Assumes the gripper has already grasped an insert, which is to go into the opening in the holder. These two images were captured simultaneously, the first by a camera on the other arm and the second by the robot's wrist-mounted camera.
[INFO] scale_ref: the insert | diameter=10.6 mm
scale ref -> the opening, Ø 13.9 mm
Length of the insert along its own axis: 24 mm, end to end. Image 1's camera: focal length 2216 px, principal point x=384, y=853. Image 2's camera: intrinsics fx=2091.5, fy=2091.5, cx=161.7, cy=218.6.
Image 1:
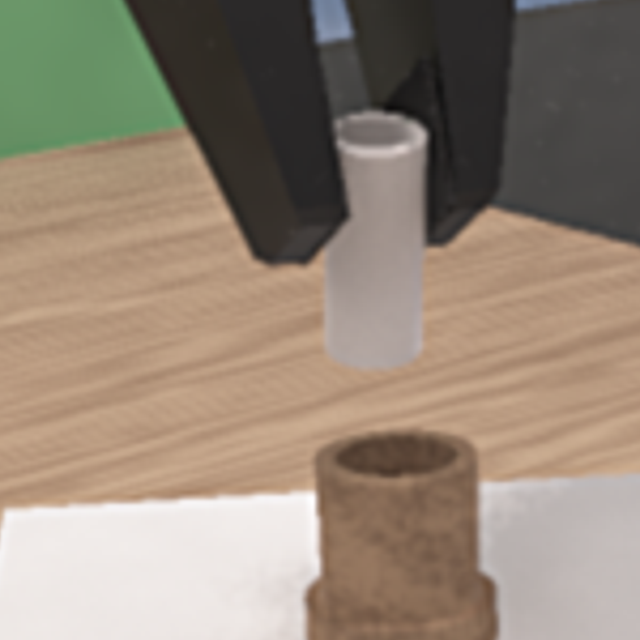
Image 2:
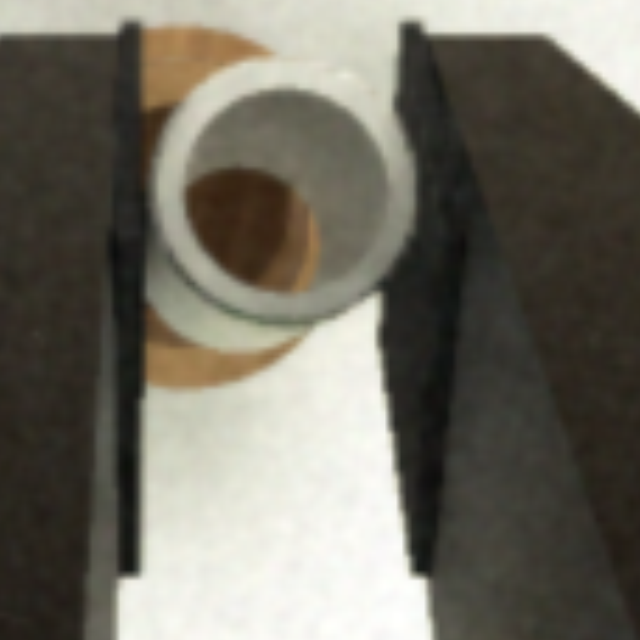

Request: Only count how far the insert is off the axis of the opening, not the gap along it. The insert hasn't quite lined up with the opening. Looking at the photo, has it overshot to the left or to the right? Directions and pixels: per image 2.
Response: It has overshot to the right.
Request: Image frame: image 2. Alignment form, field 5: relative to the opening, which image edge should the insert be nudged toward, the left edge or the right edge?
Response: Left edge
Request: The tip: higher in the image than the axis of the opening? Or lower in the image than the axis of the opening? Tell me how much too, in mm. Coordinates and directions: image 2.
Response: 0.2 mm higher
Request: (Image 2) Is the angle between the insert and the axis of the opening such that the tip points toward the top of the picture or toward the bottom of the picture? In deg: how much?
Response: 11.0 deg down
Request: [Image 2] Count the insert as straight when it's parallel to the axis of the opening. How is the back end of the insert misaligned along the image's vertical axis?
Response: Tilted up
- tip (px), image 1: x=373, y=346
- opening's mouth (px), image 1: x=396, y=455
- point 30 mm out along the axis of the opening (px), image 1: x=387, y=184
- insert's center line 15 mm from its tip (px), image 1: x=374, y=216
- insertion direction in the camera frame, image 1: [0.03, 0.87, 0.49]
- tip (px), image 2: x=239, y=246
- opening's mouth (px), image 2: x=186, y=226
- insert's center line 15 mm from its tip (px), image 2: x=265, y=214
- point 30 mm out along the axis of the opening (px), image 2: x=204, y=292
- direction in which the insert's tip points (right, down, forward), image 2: [-0.04, 0.10, 0.99]
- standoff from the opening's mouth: 12.9 mm
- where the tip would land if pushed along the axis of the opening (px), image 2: x=227, y=222
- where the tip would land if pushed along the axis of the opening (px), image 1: x=377, y=459
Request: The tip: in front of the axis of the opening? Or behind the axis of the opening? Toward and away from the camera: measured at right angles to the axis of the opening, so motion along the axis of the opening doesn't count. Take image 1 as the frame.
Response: in front
